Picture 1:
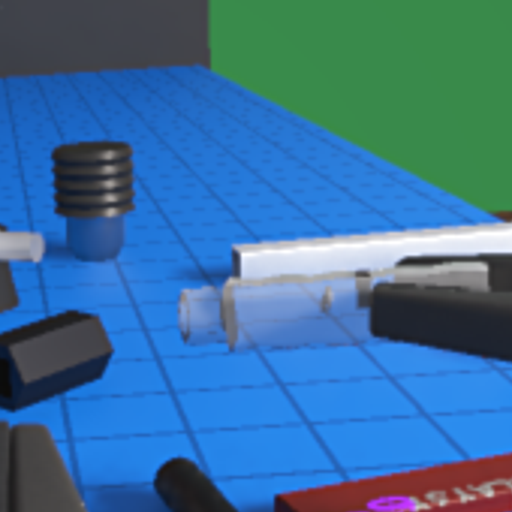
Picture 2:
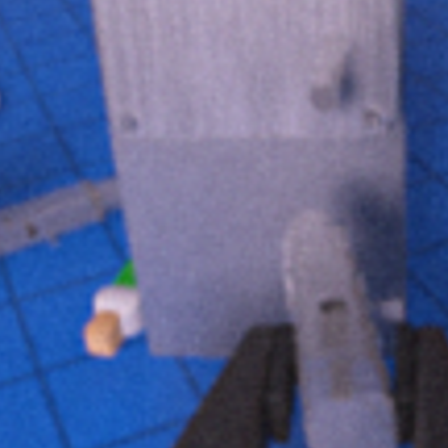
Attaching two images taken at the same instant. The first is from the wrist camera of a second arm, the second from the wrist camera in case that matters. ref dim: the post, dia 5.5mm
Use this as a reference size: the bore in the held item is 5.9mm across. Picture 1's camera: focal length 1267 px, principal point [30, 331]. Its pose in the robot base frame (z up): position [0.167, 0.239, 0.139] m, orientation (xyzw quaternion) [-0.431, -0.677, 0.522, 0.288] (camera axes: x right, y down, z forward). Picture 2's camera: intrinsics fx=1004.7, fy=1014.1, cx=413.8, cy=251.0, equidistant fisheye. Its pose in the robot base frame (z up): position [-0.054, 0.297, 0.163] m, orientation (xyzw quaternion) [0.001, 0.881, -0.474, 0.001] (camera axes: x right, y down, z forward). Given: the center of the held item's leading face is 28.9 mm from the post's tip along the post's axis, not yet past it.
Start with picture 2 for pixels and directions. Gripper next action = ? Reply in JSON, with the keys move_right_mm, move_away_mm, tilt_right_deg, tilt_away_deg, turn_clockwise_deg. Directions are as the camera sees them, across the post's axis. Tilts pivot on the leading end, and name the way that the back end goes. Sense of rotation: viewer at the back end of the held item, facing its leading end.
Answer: {"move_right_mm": -2.3, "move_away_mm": -11.0, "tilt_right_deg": -9, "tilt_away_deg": 7, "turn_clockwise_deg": 0}
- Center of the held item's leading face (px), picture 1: [184, 317]
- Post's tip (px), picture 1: [37, 247]
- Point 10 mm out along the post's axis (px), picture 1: [85, 250]
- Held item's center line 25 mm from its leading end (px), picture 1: [326, 308]
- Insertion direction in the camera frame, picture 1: [-0.88, -0.08, 0.46]
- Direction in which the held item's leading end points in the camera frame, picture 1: [-0.94, 0.06, 0.33]
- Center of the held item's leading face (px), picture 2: [314, 237]
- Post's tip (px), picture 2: [324, 98]
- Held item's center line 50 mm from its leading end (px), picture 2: [352, 425]
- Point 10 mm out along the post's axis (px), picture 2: [320, 123]
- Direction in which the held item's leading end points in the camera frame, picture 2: [-0.18, -0.46, 0.87]
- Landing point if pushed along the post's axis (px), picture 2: [327, 153]
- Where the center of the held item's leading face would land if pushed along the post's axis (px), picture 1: [40, 305]
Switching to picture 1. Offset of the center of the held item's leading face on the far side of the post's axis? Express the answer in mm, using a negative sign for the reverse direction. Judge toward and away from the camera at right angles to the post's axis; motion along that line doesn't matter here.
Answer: 3.2
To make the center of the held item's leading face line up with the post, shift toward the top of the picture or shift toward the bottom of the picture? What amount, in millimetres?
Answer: Up, 10.8 mm
